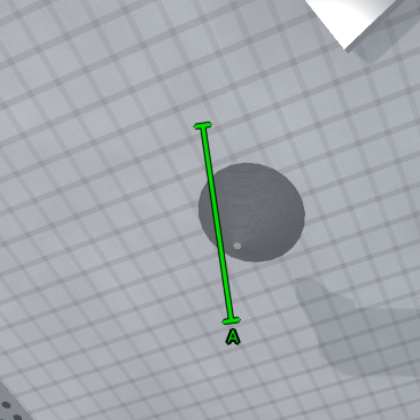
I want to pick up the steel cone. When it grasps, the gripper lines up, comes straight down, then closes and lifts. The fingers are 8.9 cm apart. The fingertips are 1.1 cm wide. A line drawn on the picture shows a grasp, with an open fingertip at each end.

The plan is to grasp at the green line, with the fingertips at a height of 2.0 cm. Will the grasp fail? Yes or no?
Yes
